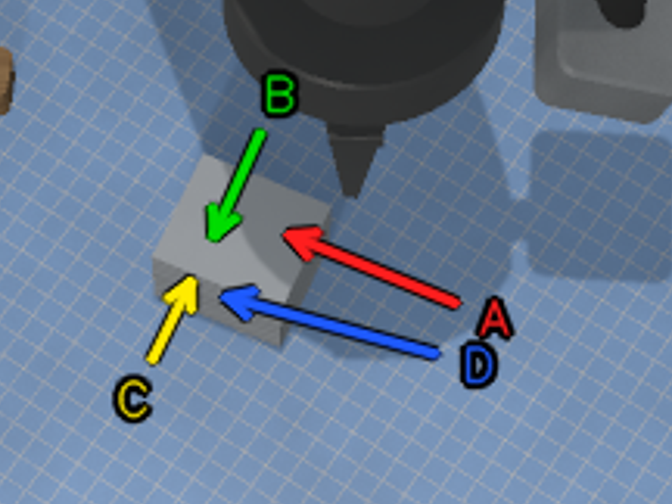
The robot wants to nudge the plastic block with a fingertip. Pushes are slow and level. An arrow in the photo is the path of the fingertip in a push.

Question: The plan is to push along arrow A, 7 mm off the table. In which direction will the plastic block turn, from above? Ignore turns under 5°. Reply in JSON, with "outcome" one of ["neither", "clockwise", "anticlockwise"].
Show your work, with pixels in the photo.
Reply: The push goes from [455, 303] to [289, 234].
In the photo, it goes mostly left.
The center of mass is at [242, 250]. Projected to the push's height, it's at [242, 262].
The push's line passes above the center of mass.
Pushing left, above the center of mass, turns it counterclockwise.
Answer: {"outcome": "anticlockwise"}
